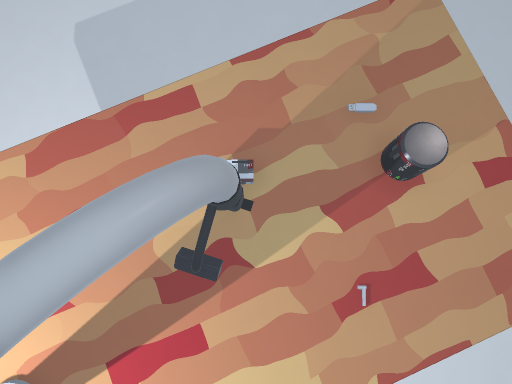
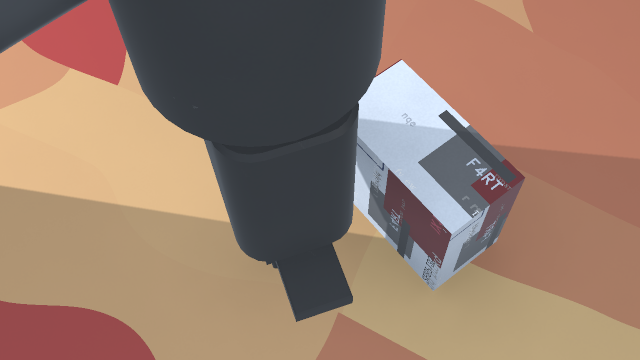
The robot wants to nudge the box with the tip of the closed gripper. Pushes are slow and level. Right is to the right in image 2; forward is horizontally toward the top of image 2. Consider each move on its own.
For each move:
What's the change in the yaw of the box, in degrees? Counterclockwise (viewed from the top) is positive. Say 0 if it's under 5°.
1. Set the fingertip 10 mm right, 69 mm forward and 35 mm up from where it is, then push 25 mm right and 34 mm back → 0
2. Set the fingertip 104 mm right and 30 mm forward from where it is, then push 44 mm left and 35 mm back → -40
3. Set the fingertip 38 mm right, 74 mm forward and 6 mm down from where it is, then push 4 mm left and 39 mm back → 24
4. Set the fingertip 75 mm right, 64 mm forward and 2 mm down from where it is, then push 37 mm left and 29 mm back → 33
